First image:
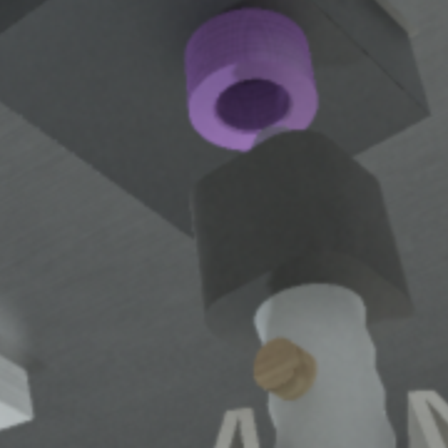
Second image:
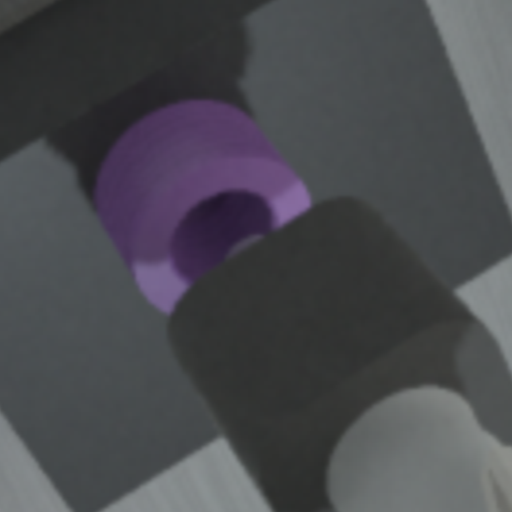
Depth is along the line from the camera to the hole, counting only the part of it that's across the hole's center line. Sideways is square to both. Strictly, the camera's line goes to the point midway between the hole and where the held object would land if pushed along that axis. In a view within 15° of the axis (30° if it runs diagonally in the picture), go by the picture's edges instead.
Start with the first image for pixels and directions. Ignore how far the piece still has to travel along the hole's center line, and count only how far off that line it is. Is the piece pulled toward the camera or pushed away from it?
pulled

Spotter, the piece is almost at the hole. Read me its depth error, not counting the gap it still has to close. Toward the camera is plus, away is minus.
+0.8 mm

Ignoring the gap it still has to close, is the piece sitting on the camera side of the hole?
Yes

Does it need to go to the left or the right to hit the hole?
left

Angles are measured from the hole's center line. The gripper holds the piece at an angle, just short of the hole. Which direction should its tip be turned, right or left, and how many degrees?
Right, 2 degrees

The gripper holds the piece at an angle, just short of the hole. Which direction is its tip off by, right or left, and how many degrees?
Left, 2 degrees
